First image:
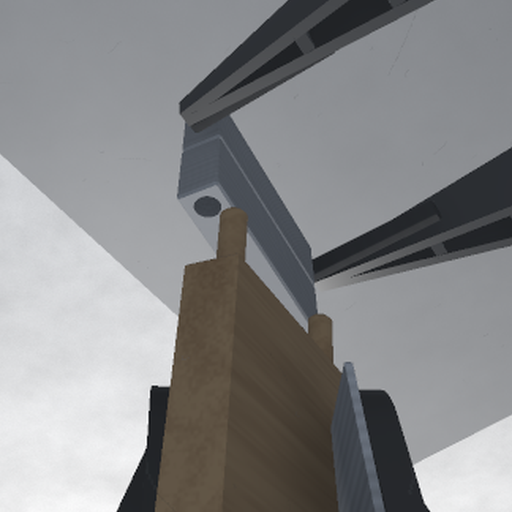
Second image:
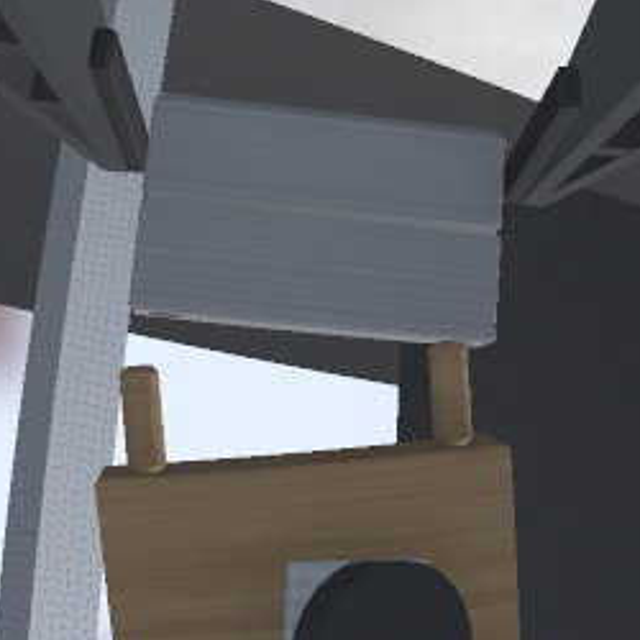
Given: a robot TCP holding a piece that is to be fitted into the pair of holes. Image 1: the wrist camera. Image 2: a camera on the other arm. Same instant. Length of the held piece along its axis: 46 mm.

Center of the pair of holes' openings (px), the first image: (252, 273)
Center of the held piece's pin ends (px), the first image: (280, 269)
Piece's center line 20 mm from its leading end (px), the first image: (277, 391)
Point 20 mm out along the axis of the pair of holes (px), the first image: (254, 374)
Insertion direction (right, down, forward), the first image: [0.08, -0.57, 0.82]
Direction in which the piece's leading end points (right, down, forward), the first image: [0.12, -0.73, 0.67]
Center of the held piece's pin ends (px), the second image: (294, 355)
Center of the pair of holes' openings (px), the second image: (311, 330)
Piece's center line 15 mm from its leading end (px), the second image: (305, 497)
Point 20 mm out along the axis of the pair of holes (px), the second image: (295, 513)
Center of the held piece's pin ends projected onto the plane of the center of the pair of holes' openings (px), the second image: (297, 323)
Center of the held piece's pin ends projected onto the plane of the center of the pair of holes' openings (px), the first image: (279, 254)

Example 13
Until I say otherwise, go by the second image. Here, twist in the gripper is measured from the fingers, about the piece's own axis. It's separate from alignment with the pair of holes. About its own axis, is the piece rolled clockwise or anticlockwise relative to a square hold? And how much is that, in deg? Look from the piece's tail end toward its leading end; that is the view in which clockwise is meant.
30.5° anticlockwise

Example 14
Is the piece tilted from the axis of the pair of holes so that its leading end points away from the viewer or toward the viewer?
Toward

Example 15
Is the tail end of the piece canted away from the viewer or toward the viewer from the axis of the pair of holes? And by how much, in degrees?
9.2° away

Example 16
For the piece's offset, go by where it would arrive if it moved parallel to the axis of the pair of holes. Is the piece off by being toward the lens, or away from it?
Toward the lens, 6 mm.

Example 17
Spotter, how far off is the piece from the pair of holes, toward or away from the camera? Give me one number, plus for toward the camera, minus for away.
+6 mm

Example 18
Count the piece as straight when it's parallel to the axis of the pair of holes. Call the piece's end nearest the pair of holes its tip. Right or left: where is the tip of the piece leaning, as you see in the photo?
left

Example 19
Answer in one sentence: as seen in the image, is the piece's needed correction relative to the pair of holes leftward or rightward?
Its needed correction is rightward.

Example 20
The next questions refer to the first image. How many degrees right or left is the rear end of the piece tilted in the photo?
3.5° left.
